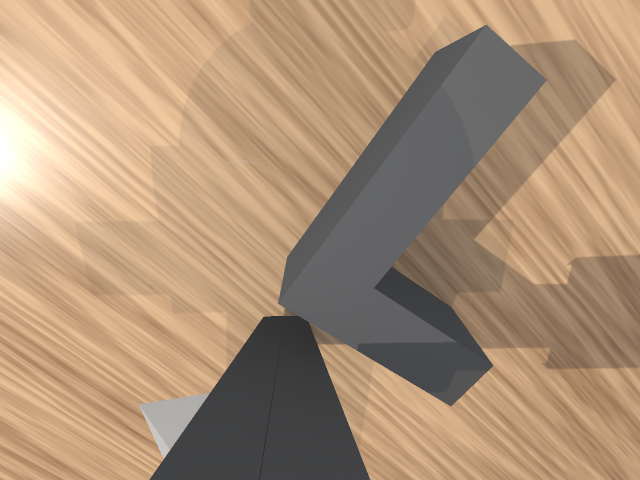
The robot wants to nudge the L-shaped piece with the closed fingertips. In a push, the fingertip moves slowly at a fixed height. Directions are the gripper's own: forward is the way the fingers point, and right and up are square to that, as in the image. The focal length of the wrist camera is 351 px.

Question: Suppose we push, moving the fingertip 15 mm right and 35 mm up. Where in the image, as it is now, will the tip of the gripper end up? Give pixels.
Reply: (330, 233)

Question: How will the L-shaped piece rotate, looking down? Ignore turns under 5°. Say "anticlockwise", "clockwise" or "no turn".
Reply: clockwise

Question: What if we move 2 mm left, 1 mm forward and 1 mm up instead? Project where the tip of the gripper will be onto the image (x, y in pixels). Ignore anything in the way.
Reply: (279, 330)

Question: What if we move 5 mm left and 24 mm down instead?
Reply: (275, 390)
